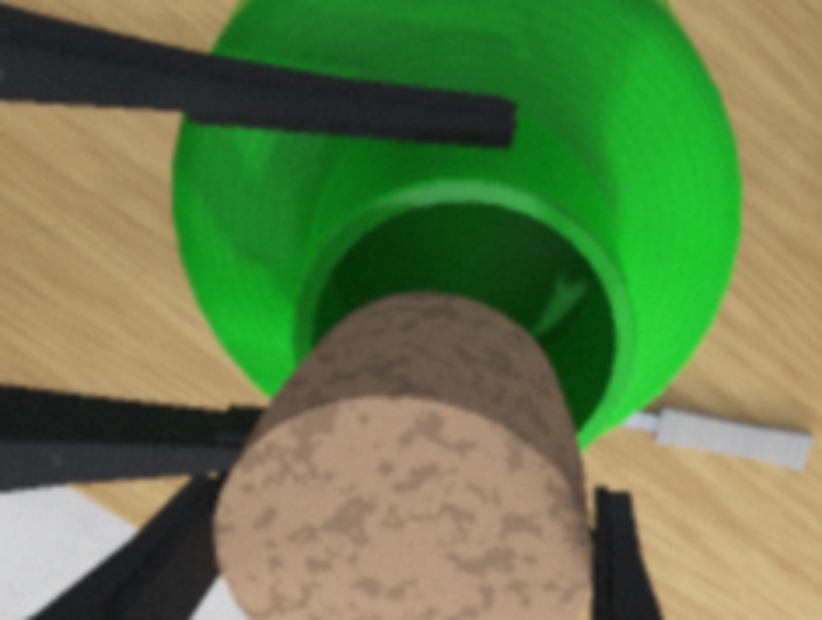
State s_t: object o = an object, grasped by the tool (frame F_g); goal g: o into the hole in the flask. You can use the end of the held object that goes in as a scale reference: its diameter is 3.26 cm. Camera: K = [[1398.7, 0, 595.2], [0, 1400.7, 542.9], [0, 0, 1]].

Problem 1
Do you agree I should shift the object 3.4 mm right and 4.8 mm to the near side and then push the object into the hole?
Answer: Not yet. Swing the object's tail end 6° right and 4° to the near side, pivoting on its leading end. Then make that move, and guide it straight in.
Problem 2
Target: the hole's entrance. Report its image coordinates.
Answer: (466, 348)
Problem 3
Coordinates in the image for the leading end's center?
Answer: (434, 407)
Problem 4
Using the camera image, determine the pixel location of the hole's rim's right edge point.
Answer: (616, 349)
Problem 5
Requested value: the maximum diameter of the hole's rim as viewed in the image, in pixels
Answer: 304
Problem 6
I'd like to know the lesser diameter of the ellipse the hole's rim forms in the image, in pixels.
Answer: 277
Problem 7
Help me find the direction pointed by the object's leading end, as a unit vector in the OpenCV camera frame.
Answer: [0.01, -0.60, 0.80]
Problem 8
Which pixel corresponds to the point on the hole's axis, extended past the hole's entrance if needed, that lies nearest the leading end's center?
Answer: (466, 367)
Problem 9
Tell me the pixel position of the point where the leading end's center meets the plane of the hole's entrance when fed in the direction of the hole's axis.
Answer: (435, 387)
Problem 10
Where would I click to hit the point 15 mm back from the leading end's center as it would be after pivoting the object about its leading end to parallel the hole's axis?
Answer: (433, 478)
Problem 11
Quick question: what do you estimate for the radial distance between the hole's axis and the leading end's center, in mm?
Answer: 5.8
